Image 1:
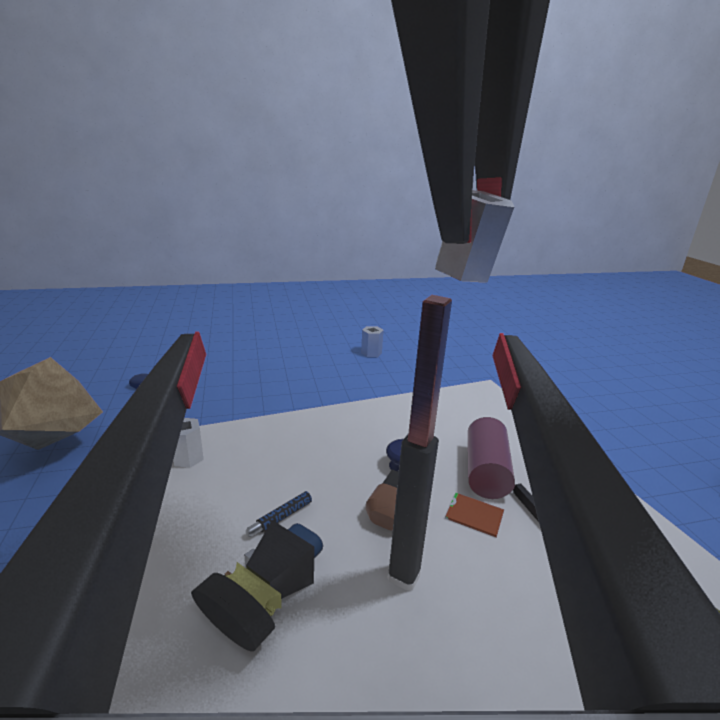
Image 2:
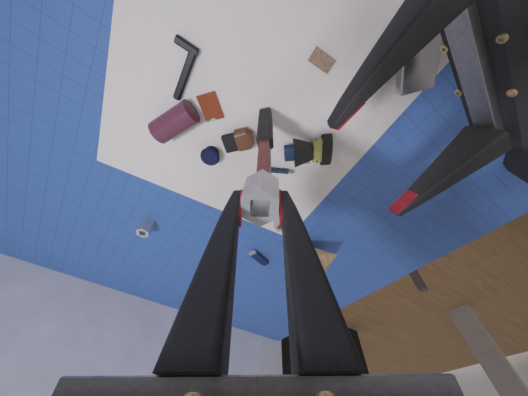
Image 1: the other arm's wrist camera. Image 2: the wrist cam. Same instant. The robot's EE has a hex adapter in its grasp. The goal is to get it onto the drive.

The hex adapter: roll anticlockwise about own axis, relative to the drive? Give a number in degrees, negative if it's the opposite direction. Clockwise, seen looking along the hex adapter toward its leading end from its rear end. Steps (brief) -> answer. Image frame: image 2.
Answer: Across its leading end, its midline runs from (246, 185) to (278, 186)
Matched to the drive, that would run from (247, 188) to (277, 183)
So it's rolled about 13° clockwise
Answer: -13
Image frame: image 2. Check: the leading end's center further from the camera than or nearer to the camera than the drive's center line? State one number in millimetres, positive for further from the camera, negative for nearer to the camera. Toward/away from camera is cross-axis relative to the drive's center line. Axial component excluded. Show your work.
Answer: Image 2: leading end at (262, 186), drive at (263, 185)
Image 1: leading end at (461, 271), drive at (437, 299)
Let g be the gap along the axis, d the offset away from image 2's camera, and s the offset to the right in image 2
s ≈ -0.9 mm
In image 2 it looks 0.6 mm out along the axis: 0.57 g + 0.82 d = 0.6
In image 1 it looks 11.1 mm out along the axis: 0.95 g + 0.16 d - 0.27 s = 11.1
Solving: g = 12.8 mm, d = -8.2 mm
Answer: -8.2
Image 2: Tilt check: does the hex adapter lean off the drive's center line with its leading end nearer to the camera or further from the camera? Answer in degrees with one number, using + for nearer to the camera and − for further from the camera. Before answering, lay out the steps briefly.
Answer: Leading end at (262, 186)
20 mm back along its center line: (260, 201)
If it were straight, that would be at (261, 206)
The difference has a component of 4.8 px nearer to the camera
At about 1.41 px/mm, that's 4.8 / 1.41 = 3.4 mm
Its rear end leans asin(3.4 / 20) = 10° that way, so its leading end points further from the camera
Answer: -10
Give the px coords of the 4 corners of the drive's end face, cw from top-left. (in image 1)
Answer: (424, 299), (431, 294), (450, 298), (443, 303)
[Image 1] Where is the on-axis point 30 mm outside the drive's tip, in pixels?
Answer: (447, 221)
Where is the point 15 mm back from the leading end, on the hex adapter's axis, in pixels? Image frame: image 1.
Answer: (473, 232)
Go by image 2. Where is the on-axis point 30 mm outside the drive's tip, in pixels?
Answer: (262, 214)
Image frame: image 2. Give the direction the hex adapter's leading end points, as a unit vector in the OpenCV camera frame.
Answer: [0.04, -0.47, 0.88]
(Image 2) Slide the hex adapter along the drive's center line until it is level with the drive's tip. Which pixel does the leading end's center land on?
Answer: (262, 175)
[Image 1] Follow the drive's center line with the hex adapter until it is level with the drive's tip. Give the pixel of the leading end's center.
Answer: (456, 303)
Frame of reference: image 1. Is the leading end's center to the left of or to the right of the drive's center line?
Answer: right
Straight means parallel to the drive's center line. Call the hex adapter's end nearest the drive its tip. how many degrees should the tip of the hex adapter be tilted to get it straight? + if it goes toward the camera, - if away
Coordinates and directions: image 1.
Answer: +3°
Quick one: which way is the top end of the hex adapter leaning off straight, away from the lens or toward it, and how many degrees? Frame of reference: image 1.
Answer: Toward the lens, 3°
